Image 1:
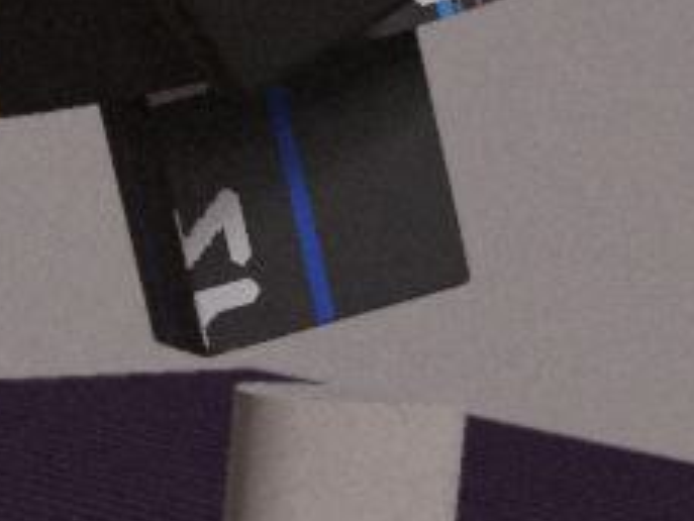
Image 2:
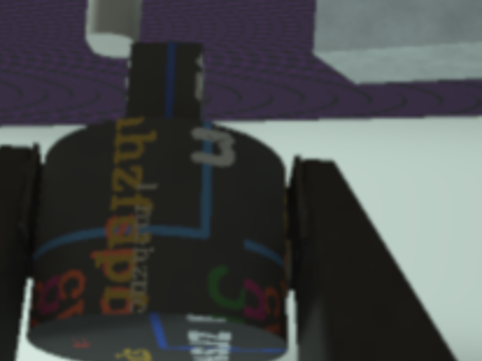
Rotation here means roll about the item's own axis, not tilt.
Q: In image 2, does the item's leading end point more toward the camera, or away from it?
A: away
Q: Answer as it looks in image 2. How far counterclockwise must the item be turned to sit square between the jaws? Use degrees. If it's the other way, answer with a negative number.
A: -5
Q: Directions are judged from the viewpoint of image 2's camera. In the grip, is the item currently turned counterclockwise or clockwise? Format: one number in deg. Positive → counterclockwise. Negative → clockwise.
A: 5
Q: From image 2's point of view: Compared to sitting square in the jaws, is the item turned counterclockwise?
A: yes
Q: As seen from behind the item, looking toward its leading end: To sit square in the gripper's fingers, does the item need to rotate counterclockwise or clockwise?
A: clockwise
